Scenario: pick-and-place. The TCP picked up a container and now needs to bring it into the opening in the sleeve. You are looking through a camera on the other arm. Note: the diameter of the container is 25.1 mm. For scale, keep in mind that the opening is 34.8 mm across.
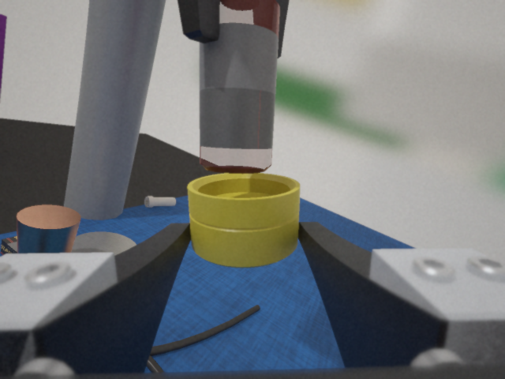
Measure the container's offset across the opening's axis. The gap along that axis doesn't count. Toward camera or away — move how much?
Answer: 5 mm away from the camera.
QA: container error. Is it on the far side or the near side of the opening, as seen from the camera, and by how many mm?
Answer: Near side, 5 mm
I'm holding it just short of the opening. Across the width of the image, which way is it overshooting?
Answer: To the left.
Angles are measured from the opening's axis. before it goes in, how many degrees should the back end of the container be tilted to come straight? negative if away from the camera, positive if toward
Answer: +2.9°
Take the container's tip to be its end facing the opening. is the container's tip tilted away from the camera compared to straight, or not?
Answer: no
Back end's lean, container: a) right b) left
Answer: a
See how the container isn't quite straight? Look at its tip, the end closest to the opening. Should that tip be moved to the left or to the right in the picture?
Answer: Right
